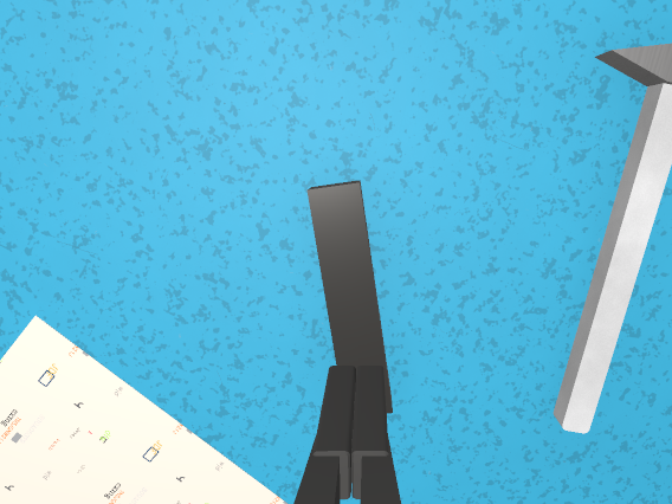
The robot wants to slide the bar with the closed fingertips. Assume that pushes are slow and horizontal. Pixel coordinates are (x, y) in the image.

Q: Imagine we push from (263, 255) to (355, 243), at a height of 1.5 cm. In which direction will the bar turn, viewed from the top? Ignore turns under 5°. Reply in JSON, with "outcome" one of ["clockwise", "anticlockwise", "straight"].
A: {"outcome": "clockwise"}
